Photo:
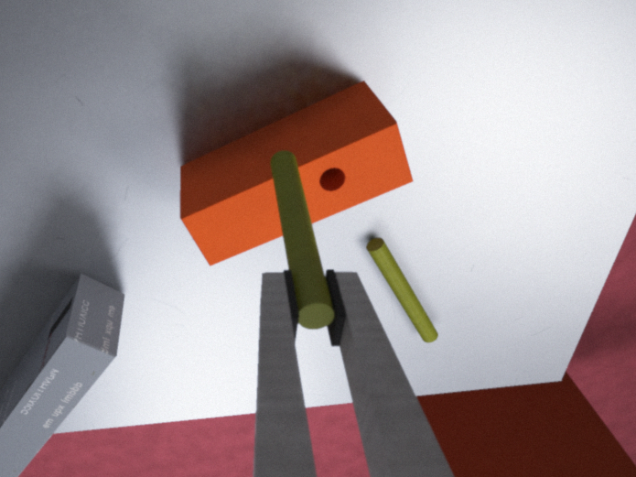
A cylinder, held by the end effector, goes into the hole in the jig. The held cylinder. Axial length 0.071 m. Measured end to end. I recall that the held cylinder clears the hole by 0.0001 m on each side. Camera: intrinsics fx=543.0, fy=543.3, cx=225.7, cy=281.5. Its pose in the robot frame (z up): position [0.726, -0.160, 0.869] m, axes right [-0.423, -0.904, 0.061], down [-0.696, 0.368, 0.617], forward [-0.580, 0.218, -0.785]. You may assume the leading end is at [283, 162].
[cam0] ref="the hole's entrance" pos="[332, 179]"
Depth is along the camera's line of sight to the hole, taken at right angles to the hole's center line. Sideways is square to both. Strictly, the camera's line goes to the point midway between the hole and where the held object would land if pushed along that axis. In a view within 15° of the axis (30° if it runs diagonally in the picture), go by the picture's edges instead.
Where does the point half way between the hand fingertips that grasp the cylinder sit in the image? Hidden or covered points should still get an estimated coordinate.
[306, 284]
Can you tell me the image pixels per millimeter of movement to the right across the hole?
3.1
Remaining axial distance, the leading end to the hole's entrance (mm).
0.4 mm
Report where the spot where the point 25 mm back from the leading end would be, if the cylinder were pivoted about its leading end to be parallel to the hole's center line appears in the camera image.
[295, 200]
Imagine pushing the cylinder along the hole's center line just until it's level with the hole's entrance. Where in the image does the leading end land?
[283, 161]
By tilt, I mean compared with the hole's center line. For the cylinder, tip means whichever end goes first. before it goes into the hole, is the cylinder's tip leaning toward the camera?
yes
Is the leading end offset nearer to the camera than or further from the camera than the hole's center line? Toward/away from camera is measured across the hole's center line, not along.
Nearer
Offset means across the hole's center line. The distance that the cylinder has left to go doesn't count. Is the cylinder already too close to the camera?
Yes
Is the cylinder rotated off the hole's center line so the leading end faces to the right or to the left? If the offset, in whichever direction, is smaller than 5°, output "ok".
ok
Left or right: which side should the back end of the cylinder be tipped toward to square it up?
Right
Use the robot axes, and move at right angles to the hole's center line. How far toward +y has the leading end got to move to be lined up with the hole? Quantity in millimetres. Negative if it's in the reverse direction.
-12.6
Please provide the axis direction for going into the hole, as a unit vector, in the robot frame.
[0.00, 0.00, -1.00]
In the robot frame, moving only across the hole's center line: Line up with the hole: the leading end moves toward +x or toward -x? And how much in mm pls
-x, 13.7 mm
